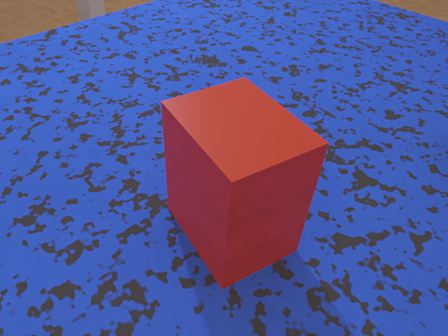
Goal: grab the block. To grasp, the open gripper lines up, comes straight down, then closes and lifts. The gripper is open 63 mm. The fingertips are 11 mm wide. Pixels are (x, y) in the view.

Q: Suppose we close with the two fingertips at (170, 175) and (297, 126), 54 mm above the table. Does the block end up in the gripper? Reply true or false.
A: true
